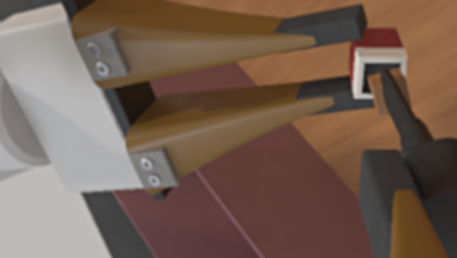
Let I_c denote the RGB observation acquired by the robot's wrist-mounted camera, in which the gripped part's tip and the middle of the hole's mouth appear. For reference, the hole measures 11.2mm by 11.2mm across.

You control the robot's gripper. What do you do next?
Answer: Swing the gripped part's rear end 4.6° left and 5.4° away from the camera, pivoting on its tip. Turn it 16.1° clockwise, as seen from its rear end. Shift the gripped part 0.001 m left and 0.004 m away from the camera. Then slide it straight in.

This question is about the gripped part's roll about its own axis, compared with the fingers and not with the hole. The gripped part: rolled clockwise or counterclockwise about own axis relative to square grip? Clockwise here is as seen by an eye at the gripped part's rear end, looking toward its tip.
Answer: Counterclockwise
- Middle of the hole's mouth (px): (380, 78)
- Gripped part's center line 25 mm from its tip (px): (405, 123)
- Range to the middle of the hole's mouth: 19.8 cm
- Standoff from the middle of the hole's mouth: 0.012 m
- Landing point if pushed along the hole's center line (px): (381, 67)
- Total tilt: 7.1°
